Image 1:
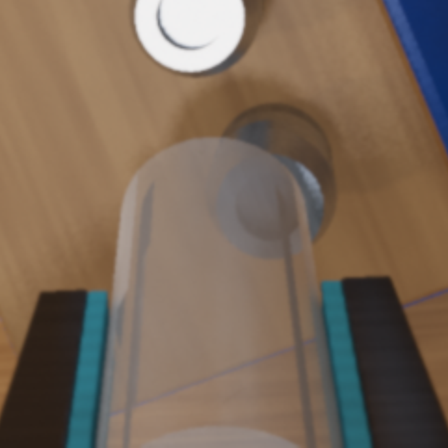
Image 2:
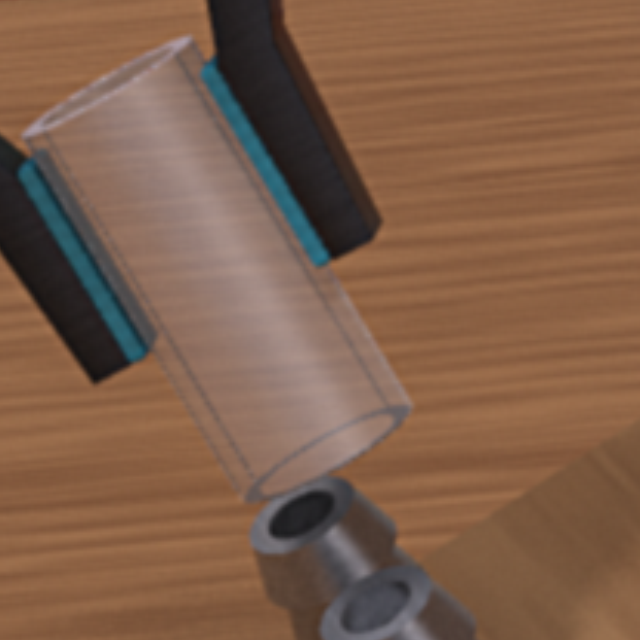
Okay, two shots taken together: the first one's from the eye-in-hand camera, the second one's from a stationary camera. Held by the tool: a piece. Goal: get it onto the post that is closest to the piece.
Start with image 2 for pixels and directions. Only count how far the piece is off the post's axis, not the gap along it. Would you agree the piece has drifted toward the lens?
Yes
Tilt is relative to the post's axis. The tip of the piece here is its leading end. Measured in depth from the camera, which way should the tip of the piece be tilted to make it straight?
Away from the camera
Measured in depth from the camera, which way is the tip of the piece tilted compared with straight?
Toward the camera
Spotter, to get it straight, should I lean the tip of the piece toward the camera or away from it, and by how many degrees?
Away from the camera, 18°
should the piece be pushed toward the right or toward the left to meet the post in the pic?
toward the left
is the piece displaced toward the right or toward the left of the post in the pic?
toward the right
